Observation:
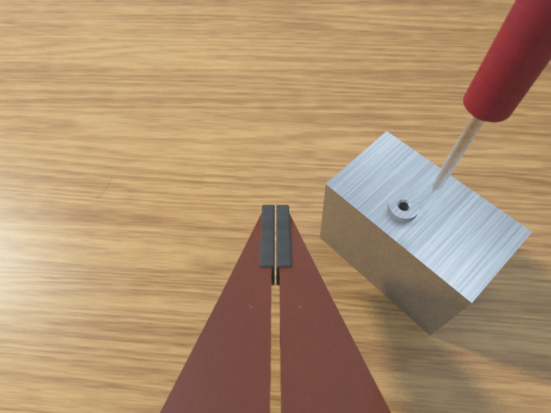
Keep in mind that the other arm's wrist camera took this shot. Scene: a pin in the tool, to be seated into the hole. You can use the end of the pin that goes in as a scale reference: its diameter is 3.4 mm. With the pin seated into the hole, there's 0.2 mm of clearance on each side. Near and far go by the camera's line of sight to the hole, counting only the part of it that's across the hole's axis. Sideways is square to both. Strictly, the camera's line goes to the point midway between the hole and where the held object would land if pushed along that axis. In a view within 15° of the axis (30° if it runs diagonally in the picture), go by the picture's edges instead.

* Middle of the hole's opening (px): (404, 205)
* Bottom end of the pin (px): (432, 191)
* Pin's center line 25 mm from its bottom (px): (462, 145)
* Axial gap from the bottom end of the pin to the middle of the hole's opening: 17.0 mm
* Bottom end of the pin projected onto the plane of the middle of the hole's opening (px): (419, 216)
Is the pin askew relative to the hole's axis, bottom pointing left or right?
Left
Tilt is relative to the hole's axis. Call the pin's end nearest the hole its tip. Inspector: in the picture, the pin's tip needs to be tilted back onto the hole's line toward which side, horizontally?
Right
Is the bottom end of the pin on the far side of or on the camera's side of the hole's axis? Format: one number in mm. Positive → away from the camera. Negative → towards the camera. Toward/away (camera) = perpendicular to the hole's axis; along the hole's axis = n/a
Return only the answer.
-1.5
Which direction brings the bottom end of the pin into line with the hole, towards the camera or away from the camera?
Away
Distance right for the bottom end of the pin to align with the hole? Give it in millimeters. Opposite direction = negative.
-6.7
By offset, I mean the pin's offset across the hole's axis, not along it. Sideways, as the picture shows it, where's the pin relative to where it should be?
Too far right
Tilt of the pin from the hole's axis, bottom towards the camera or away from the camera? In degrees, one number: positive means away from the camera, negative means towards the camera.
-1.3
